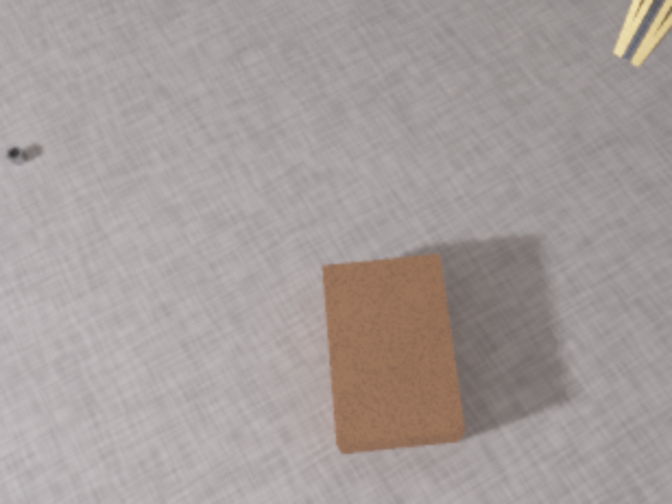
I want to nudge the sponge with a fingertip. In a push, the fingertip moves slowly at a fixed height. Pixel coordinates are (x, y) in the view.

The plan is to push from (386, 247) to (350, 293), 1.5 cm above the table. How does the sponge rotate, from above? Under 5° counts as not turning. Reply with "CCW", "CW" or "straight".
CCW
